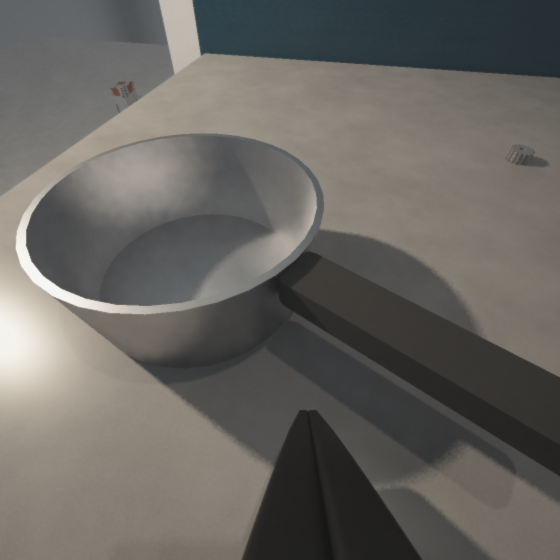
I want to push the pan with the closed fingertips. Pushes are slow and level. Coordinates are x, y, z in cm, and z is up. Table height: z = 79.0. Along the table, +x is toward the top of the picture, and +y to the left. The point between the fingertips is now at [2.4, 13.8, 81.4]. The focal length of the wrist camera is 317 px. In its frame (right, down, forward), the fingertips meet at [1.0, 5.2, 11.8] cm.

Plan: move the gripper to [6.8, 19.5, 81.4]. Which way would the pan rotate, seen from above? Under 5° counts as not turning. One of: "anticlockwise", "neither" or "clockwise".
clockwise

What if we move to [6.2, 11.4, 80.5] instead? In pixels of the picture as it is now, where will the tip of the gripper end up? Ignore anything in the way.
[351, 344]
